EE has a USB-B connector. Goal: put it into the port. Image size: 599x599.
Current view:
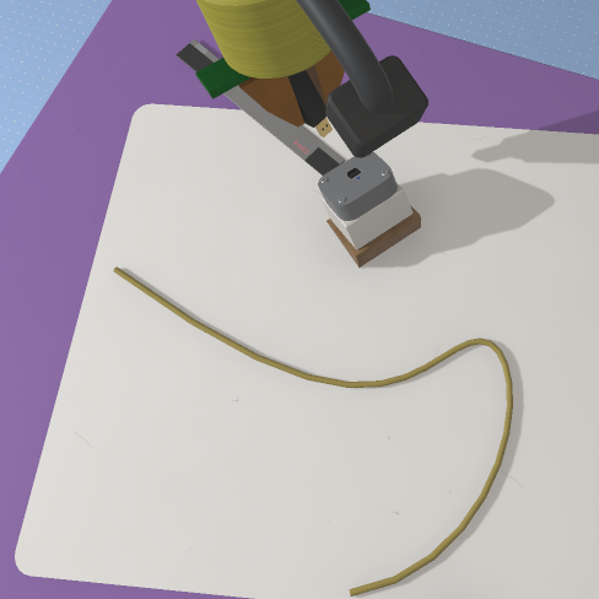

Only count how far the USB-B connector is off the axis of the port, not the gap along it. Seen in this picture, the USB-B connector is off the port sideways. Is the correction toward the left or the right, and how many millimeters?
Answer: Toward the right, 5.9 mm
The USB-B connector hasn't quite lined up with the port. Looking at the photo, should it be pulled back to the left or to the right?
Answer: It should be pulled back to the right.
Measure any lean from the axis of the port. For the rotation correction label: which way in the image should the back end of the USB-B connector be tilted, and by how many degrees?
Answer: Right, 5°
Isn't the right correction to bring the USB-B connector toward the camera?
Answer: Yes
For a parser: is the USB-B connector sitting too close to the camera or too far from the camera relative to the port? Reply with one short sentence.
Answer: It is too far from the camera.
